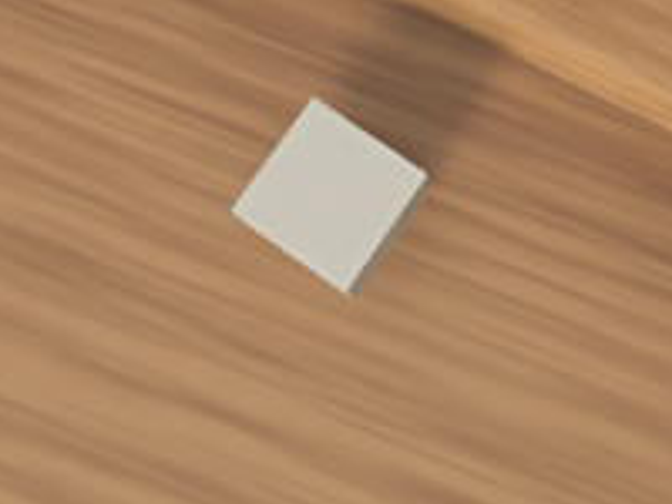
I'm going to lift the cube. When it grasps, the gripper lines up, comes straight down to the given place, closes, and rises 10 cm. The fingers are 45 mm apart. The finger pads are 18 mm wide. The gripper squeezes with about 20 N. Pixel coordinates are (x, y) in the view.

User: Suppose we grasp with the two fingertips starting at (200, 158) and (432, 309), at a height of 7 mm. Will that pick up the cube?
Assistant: Yes
